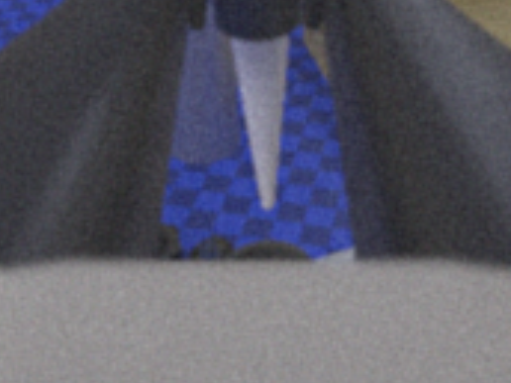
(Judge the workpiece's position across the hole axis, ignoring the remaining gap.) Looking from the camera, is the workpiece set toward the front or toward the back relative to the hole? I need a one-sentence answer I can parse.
It is set toward the back.
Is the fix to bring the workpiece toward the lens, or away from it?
Toward the lens, 3.2 mm.
